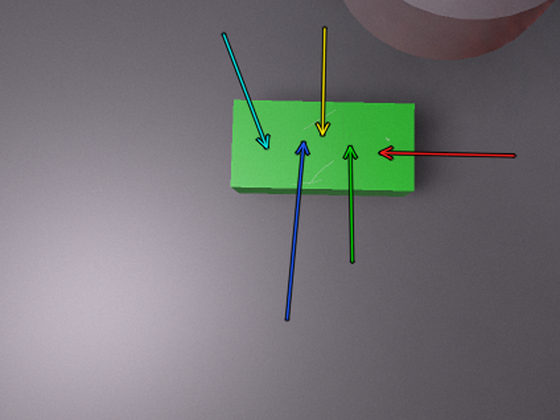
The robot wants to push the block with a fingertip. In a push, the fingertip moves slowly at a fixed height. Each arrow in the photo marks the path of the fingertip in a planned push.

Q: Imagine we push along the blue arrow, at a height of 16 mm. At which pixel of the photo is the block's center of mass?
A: (322, 150)

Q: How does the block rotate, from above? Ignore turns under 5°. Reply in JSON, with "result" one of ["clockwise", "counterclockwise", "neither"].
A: {"result": "clockwise"}
